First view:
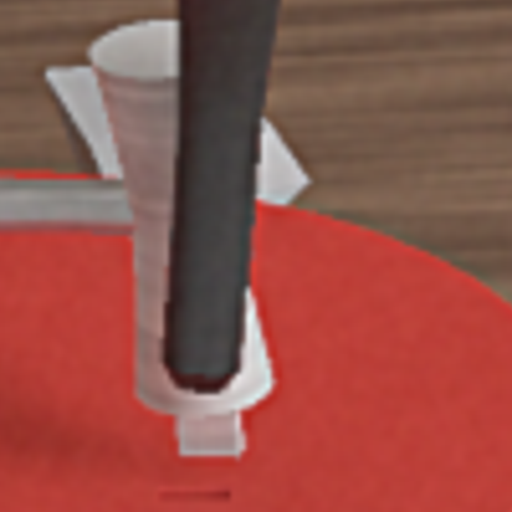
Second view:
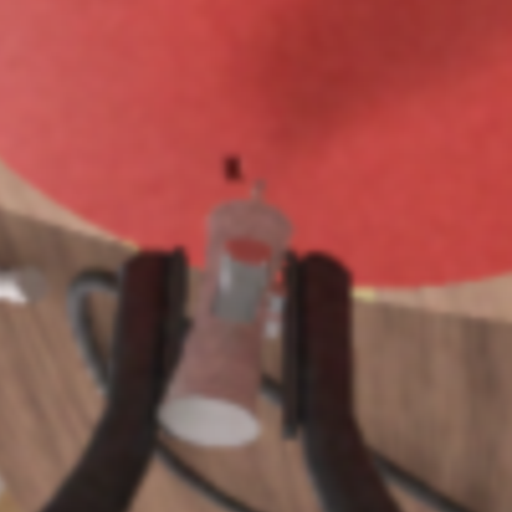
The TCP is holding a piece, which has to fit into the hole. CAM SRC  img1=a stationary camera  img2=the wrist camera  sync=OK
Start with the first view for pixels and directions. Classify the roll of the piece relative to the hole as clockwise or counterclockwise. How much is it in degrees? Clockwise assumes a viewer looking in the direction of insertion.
Can't tell exactly from this view: somewhere between 21° clockwise and 10° counterclockwise. A closer look or another angle would help.

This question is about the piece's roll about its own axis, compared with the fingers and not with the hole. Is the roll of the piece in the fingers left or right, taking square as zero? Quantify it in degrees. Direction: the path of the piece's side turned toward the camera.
Hard to tell from this view: somewhere between 26° left and 5° right. A closer look or another angle would help.

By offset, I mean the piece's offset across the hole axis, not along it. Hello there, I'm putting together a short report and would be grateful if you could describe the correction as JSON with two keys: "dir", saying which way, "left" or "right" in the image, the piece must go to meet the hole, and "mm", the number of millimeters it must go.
{"dir": "left", "mm": 1.3}

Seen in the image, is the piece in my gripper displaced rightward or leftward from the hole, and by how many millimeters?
Rightward, 1.3 mm

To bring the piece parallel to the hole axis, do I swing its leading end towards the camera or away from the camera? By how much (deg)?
6° towards

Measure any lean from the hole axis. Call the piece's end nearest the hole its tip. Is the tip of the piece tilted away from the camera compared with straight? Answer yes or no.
yes

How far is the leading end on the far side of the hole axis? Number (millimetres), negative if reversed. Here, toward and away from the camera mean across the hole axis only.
2.6

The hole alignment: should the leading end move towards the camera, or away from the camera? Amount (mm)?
2.6 mm towards

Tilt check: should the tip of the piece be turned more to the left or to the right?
left
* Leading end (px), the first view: (212, 452)
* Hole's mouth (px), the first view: (193, 492)
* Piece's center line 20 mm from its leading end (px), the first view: (179, 190)
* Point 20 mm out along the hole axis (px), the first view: (185, 216)
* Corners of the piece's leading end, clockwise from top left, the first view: (183, 447), (243, 448), (240, 457), (180, 456)
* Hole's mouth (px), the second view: (233, 169)
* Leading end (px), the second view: (258, 189)
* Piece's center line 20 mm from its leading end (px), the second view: (227, 337)
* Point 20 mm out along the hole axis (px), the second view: (224, 324)
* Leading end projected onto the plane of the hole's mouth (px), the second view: (258, 176)
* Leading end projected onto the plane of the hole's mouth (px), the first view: (212, 477)

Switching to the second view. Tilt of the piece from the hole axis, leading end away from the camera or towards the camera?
Away

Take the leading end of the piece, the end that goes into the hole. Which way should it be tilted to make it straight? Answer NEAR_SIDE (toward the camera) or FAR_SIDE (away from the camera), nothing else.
NEAR_SIDE

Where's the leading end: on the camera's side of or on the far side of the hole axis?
Far side

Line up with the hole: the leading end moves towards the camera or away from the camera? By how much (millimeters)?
1.0 mm towards
